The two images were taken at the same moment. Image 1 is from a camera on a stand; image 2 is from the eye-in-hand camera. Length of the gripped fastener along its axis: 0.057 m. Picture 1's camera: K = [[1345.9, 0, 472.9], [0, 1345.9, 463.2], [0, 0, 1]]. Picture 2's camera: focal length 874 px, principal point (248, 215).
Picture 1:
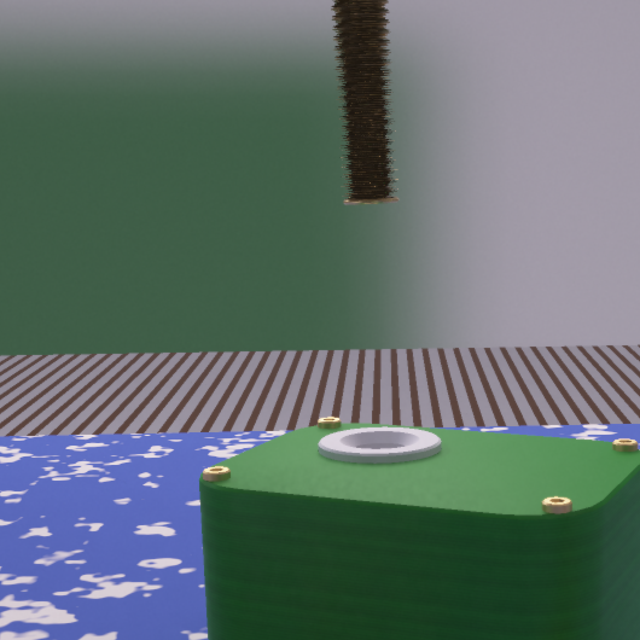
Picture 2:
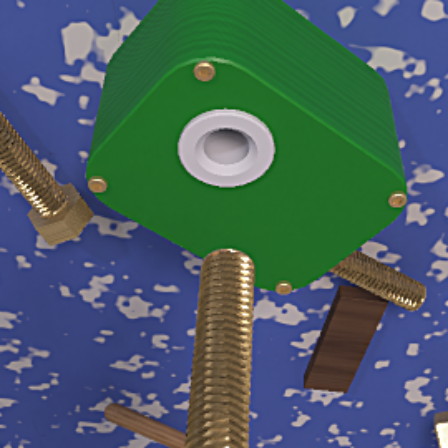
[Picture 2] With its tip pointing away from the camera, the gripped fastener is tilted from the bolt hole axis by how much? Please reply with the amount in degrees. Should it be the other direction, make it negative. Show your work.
If it were straight, the gripped fastener would be seen about 47° from end-on
It's seen about 46° from end-on
Its rear end leans 47 - 46 = 1° toward the camera, so its tip points away from the camera
Answer: 1
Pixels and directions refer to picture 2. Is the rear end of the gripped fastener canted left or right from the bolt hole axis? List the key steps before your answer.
Tip at (228, 266)
30 mm back along its center line: (219, 402)
If it were straight, that would be at (224, 405)
The difference has a component of 5.4 px left
At about 6.3 px/mm, that's 5.4 / 6.3 = 0.9 mm
Its rear end leans asin(0.9 / 30) = 2° that way, so its tip points right
Answer: Left
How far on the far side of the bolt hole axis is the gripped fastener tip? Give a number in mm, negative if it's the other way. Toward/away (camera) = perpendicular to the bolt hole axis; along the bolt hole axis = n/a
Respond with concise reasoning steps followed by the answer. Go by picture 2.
Picture 2: tip at (228, 266), bolt hole at (226, 152)
Picture 1: tip at (371, 203), bolt hole at (379, 439)
Let g be the gap along the axis, d the offset away from picture 2's camera, and s the offset to the right in picture 2
s ≈ 1.0 mm
In picture 2 it looks 20.9 mm out along the axis: 0.64 g + 0.77 d = 20.9
In picture 1 it looks 40.8 mm out along the axis: 0.97 g - 0.22 d + 0.05 s = 40.8
Solving: g = 40.5 mm, d = -6.5 mm
Answer: -6.5
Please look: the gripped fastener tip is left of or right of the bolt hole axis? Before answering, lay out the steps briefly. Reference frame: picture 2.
Tip at (228, 266), bolt hole at (226, 152)
Gap along the axis ≈ 40.3 mm
Pushed straight in, it lands at (231, 129)
Its miss has a component of 4.4 px right
Scale that way ≈ 4.56 px/mm
Offset = 4.4 / 4.56 = 1.0 mm
Answer: Right
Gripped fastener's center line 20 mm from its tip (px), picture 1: (364, 82)
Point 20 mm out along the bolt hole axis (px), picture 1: (377, 325)
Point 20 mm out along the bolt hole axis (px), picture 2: (224, 214)
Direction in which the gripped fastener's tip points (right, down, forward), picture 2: [0.03, -0.68, 0.73]
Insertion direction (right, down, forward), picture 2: [0.00, -0.70, 0.72]
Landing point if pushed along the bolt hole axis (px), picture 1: (376, 431)
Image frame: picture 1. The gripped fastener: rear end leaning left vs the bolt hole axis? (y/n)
Yes
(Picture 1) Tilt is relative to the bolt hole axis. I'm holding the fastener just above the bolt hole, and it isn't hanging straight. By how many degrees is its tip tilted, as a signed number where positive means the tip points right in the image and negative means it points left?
2°
